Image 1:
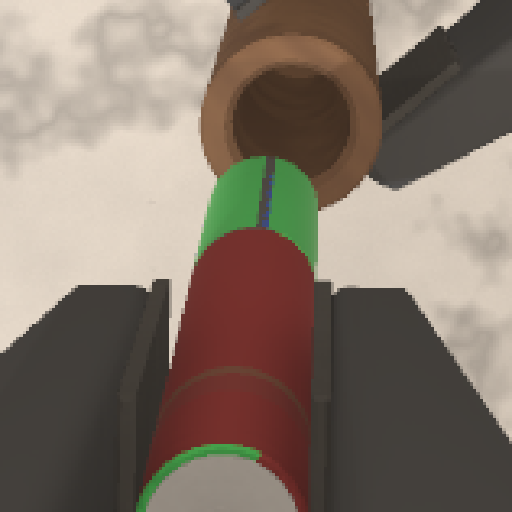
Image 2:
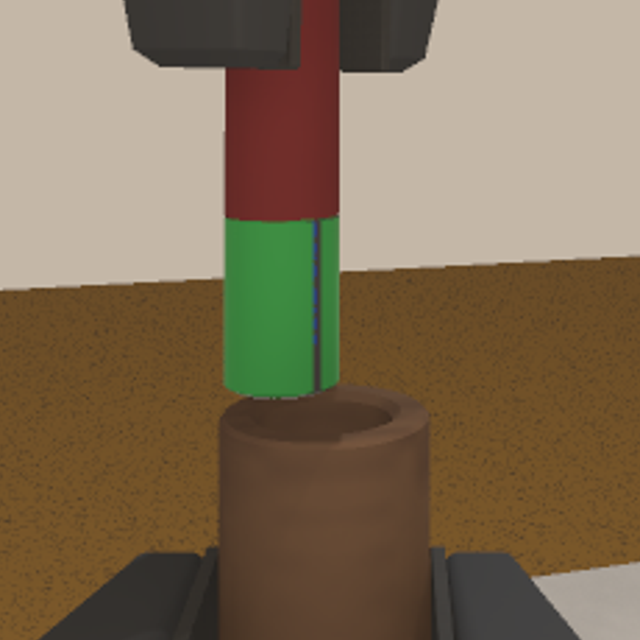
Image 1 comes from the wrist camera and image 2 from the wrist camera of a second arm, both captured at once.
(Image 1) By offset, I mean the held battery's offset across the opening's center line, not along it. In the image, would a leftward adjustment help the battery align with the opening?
No
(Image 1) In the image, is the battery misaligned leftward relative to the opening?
Yes
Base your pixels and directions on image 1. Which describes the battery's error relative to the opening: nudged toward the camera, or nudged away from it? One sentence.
It's nudged away from the camera.
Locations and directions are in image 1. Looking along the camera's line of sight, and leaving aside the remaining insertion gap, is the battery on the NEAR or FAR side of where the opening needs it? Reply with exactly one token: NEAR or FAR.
FAR
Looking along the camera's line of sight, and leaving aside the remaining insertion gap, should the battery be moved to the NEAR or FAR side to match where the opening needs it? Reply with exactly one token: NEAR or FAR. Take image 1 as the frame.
NEAR
